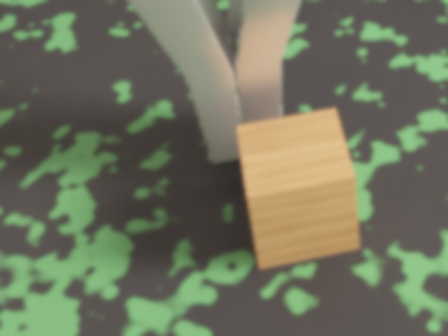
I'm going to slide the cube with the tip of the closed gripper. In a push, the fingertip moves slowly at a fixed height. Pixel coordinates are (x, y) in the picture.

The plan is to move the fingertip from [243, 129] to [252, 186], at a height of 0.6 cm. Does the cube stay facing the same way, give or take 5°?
No.
